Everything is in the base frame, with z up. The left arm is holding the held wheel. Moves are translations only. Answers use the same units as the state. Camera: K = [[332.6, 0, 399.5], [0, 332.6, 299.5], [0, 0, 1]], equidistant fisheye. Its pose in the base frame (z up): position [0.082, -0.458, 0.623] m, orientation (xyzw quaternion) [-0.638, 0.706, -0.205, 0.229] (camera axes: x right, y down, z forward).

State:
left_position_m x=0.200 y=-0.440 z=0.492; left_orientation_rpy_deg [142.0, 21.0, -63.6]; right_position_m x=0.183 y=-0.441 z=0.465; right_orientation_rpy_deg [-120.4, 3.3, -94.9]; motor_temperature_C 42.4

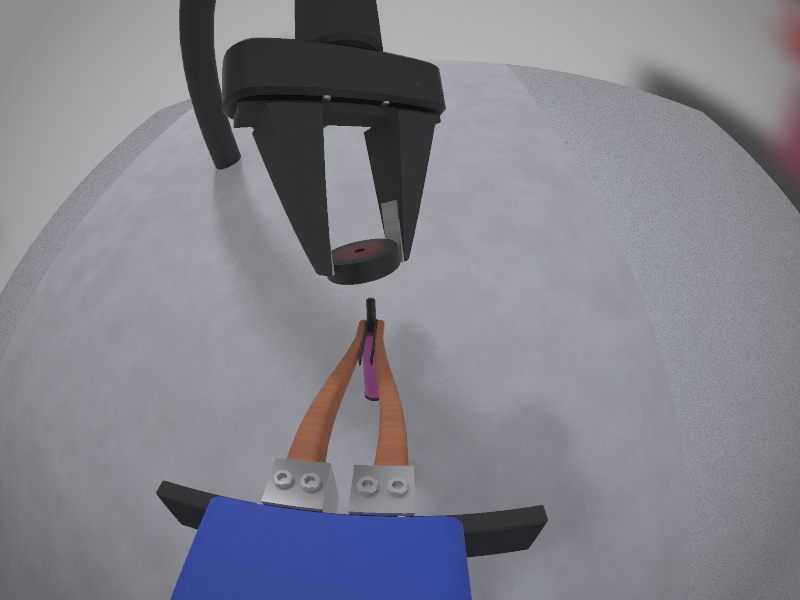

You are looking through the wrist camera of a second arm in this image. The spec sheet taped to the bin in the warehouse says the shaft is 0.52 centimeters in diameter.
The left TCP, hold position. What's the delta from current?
x=0.000 y=0.000 z=0.000
